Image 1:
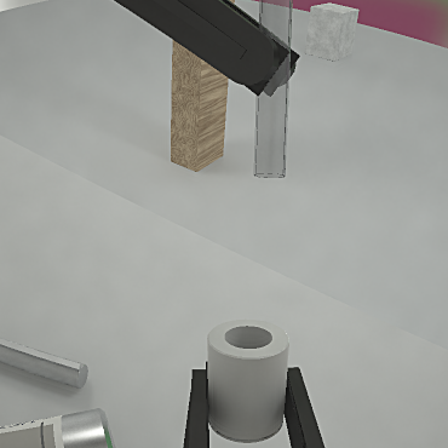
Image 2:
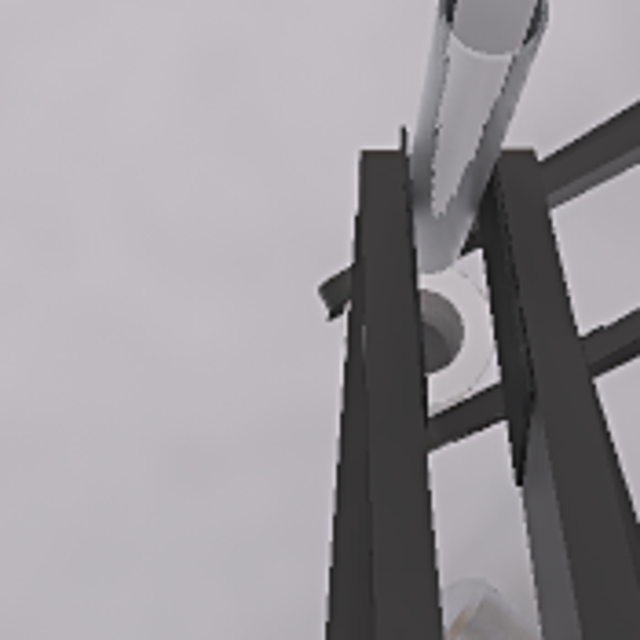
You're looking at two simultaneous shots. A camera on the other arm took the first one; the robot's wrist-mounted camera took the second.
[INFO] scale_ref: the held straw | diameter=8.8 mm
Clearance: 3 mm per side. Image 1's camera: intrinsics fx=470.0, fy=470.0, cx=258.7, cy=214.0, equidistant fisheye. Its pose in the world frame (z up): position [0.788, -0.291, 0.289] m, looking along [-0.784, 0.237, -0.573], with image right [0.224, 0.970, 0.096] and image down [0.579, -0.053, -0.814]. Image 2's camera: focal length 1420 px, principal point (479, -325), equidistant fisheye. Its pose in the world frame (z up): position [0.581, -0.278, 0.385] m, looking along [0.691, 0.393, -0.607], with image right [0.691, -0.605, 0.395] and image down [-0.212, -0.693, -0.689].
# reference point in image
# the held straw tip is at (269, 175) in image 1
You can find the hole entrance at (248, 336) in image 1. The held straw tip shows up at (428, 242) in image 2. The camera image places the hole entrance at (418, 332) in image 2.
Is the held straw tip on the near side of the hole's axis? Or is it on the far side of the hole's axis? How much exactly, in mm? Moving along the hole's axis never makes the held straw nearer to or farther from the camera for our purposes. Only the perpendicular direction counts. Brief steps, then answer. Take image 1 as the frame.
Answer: Leading end at (269, 175), hole at (248, 336)
Gap along the axis ≈ 49.8 mm
Pushed straight in, it lands at (262, 337)
Its miss has a component of 0.2 px to the near side
Scale that way ≈ 1.55 px/mm
Offset = 0.2 / 1.55 = 0.1 mm
Final answer: Near side, 0.1 mm

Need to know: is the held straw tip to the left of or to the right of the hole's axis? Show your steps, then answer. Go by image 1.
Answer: Leading end at (269, 175), hole at (248, 336)
Gap along the axis ≈ 49.8 mm
Pushed straight in, it lands at (262, 337)
Its miss has a component of 14.1 px right
Scale that way ≈ 3.27 px/mm
Offset = 14.1 / 3.27 = 4.3 mm
Final answer: Right
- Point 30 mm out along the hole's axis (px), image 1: (251, 243)
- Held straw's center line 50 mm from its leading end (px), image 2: (459, 130)
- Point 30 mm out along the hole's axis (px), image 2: (430, 299)
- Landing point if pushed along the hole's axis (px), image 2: (409, 308)

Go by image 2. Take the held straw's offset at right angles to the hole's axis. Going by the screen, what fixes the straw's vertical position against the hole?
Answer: Bring it lower

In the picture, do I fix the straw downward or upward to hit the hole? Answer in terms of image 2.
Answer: Fix it downward in the picture.
